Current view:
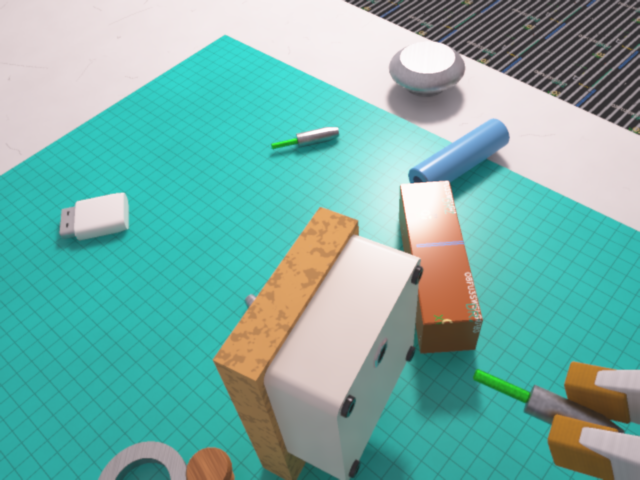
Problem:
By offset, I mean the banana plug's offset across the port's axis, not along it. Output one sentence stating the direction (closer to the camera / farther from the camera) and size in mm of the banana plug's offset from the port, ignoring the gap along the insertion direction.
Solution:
The banana plug is 2.8 mm farther from the camera.
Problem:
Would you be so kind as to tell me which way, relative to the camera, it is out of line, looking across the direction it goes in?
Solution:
Away from the camera
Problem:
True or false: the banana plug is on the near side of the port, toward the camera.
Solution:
False
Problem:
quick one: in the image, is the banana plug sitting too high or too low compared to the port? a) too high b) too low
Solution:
a
